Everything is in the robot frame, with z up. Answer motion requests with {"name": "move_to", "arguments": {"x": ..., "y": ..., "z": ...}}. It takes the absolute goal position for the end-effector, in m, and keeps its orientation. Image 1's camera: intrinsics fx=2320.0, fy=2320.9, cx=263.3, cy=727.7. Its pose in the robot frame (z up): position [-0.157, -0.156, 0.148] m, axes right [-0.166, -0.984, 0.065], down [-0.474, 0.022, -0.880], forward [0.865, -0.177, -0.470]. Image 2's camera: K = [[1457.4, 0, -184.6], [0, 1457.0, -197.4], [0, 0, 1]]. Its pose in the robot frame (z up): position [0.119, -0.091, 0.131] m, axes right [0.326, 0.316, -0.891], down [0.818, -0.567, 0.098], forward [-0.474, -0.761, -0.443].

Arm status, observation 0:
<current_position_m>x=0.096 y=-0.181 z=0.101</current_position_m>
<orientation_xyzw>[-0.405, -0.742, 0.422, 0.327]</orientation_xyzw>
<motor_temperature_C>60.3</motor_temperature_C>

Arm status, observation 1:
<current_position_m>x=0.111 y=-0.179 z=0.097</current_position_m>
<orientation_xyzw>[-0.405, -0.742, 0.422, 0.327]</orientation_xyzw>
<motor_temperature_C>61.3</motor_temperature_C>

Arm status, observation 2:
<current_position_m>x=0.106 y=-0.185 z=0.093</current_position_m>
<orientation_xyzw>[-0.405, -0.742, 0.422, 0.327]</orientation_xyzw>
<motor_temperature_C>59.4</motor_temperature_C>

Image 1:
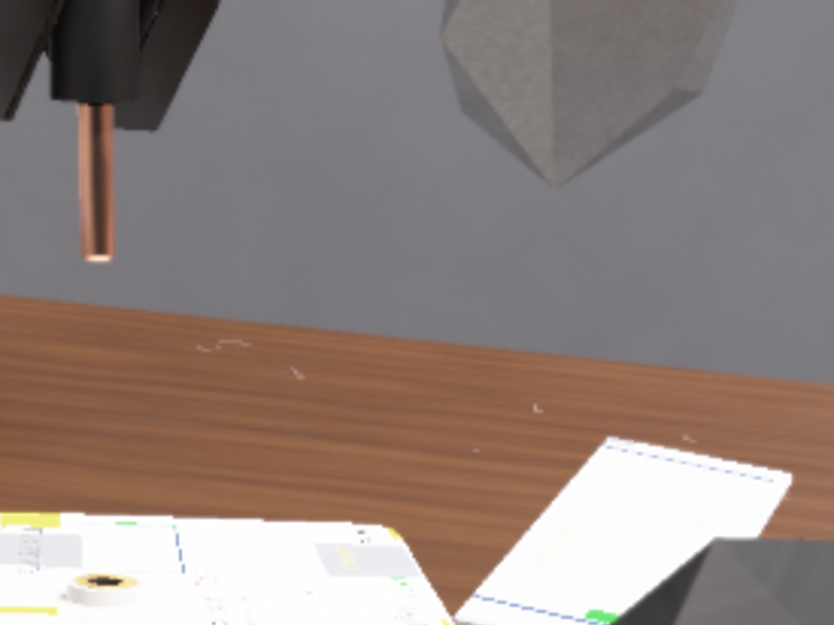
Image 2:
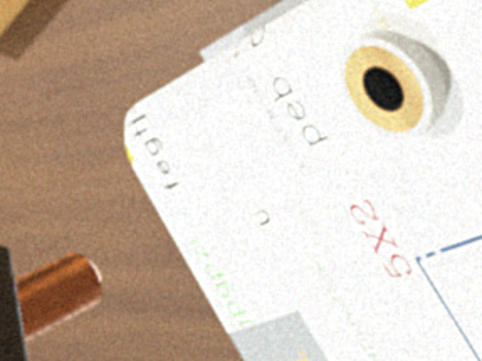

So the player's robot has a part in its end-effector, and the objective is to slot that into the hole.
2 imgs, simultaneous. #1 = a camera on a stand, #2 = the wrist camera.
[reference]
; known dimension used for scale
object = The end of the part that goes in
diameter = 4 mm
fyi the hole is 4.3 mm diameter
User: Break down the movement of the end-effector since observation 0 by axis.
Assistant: x=0.010 y=-0.004 z=-0.008
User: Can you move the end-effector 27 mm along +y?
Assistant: {"name": "move_to", "arguments": {"x": 0.106, "y": -0.158, "z": 0.093}}
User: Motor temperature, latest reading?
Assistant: 59.4 C
